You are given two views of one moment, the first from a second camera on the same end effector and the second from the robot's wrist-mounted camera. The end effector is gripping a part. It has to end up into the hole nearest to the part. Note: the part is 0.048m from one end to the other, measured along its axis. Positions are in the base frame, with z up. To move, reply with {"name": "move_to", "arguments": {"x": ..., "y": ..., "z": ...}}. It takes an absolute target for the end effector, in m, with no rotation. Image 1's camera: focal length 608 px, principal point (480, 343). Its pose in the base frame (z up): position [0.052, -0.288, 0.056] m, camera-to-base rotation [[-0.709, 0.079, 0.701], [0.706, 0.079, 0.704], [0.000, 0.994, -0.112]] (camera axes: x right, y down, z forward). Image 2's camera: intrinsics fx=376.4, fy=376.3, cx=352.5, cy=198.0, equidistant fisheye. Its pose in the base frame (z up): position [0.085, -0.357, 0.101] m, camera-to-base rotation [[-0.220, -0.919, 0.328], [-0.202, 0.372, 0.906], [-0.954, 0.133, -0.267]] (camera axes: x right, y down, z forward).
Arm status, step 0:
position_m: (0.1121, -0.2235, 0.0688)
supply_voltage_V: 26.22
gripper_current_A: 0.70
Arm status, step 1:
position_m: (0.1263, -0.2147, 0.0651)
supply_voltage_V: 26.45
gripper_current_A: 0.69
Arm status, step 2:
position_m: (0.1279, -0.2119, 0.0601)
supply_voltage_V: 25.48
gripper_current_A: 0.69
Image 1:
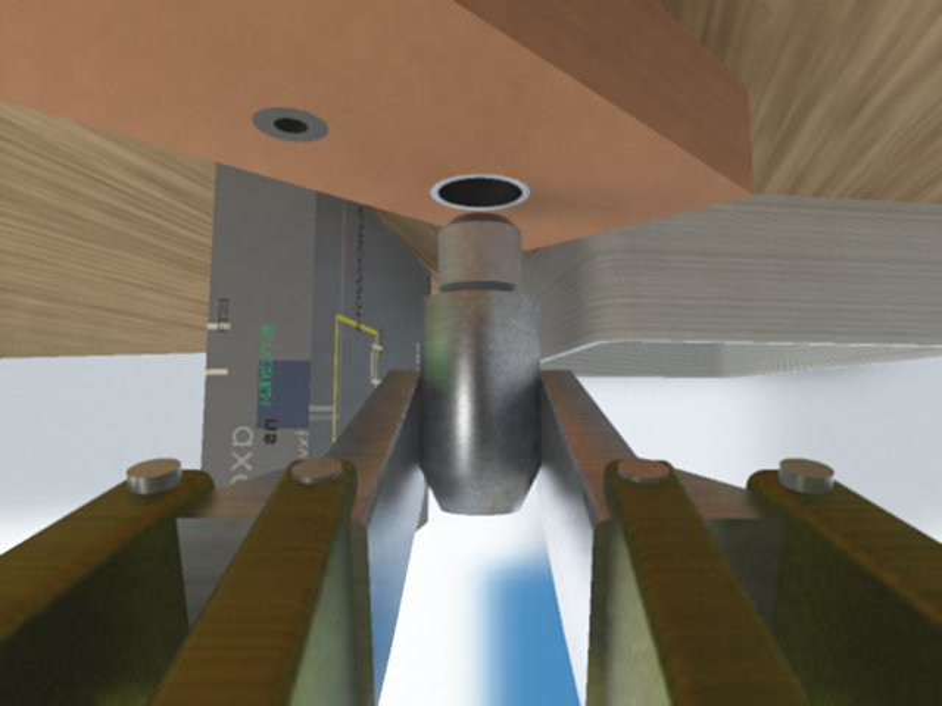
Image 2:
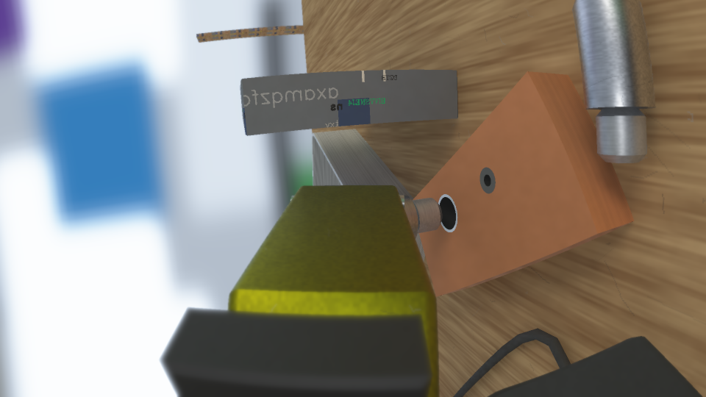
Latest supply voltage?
25.48 V
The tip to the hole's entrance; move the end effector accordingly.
{"name": "move_to", "arguments": {"x": 0.1266, "y": -0.2132, "z": 0.0557}}
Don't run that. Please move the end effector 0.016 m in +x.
{"name": "move_to", "arguments": {"x": 0.1439, "y": -0.2119, "z": 0.0601}}
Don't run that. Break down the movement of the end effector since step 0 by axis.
(0.0158, 0.0116, -0.0087)
